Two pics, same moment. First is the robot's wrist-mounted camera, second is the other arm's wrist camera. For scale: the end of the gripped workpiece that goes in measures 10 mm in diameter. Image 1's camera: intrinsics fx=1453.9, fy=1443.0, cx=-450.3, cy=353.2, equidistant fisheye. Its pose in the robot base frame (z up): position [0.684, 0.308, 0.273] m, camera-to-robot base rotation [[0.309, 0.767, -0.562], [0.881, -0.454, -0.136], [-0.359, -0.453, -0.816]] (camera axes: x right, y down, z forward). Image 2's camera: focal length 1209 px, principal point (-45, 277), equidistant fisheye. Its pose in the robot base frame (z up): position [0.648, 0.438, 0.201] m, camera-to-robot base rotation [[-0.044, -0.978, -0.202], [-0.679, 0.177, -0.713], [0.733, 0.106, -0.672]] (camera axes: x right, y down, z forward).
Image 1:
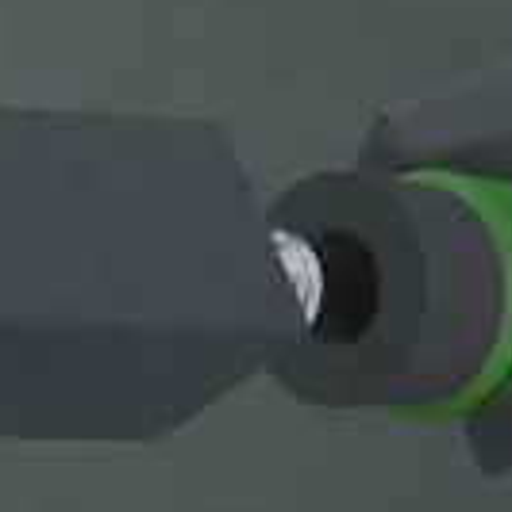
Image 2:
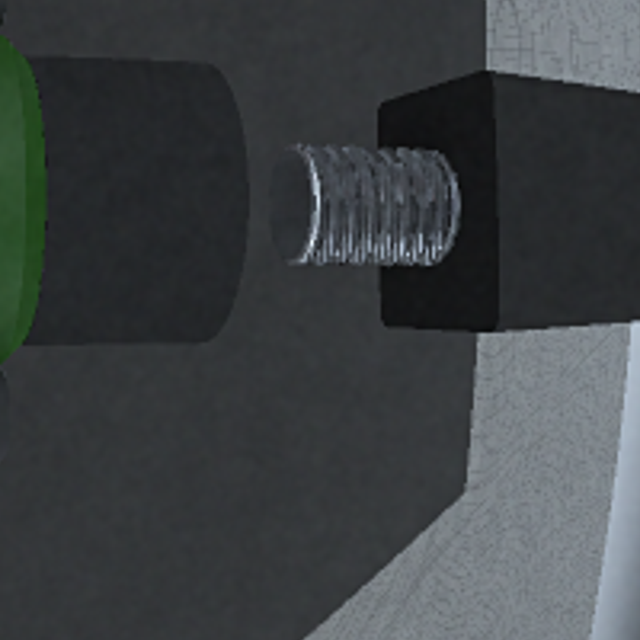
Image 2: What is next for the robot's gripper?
It's lined up and straight, so guide it straight in.
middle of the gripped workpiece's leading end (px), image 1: (282, 287)
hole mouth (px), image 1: (331, 289)
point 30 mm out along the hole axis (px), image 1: (108, 279)
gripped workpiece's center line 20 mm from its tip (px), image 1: (129, 280)
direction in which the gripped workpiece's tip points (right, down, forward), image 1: [0.92, 0.00, 0.38]
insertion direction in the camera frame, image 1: [0.92, 0.00, 0.38]
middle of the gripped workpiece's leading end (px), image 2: (289, 204)
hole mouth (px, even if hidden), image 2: (199, 202)
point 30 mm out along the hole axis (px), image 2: (519, 209)
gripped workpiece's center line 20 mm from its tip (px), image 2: (497, 209)
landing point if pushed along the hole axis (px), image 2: (199, 202)
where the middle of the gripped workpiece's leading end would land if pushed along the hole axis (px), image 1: (331, 289)
